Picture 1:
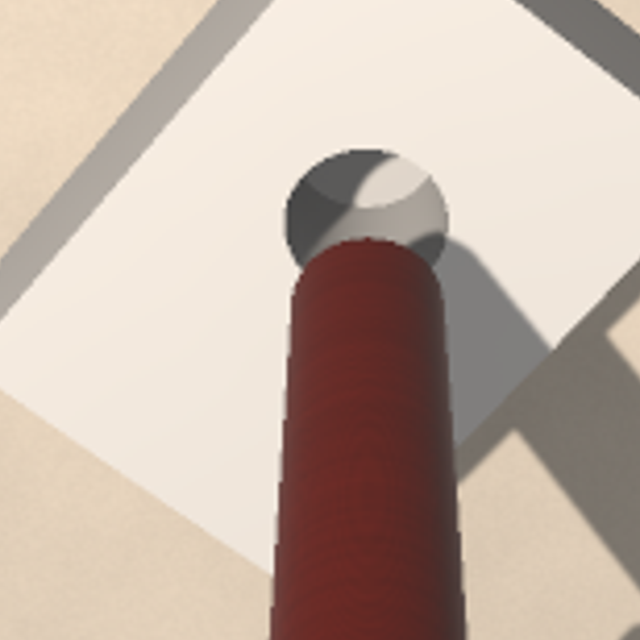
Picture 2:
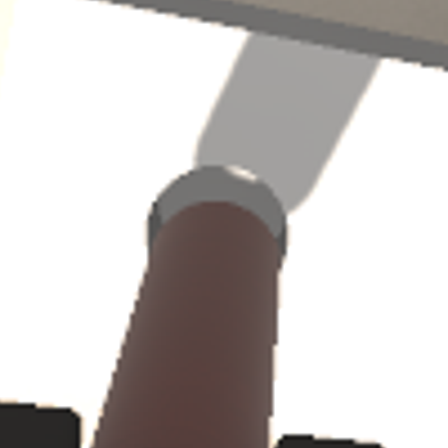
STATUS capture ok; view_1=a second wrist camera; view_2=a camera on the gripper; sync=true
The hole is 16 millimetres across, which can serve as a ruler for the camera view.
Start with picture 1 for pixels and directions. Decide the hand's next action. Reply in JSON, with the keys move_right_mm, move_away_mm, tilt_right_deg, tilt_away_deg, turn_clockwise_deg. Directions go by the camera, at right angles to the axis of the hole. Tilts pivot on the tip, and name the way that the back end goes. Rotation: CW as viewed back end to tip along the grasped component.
{"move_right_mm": -0.1, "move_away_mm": -0.6, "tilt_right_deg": 0, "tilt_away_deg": 0, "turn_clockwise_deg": 0}
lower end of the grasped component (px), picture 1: [367, 306]
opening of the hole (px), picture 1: [366, 224]
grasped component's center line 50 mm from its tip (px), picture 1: [368, 626]
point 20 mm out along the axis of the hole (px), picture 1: [366, 319]
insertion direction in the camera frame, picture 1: [0.02, -0.29, 0.96]
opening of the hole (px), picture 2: [216, 236]
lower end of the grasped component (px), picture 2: [215, 265]
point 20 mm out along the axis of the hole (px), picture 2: [209, 277]
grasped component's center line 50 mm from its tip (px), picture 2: [190, 398]
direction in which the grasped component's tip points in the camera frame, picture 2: [0.11, -0.19, 0.98]
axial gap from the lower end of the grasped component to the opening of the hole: 16.3 mm
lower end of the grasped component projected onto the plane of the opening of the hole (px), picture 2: [220, 232]
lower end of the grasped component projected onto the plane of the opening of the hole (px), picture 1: [367, 229]
